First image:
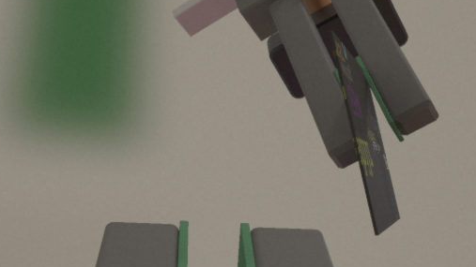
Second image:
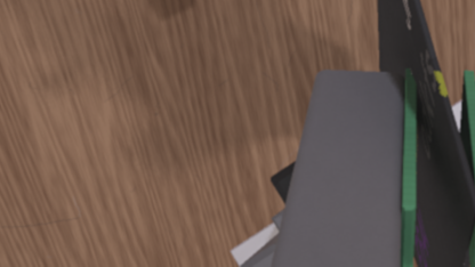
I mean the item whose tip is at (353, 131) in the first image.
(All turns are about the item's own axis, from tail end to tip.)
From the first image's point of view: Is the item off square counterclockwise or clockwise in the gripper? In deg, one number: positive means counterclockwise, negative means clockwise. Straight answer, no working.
-15.4

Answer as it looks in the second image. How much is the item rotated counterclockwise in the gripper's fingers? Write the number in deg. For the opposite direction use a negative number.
15.4

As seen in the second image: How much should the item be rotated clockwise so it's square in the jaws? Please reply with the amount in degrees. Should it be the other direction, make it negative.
15.4

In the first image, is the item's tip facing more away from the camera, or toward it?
Toward
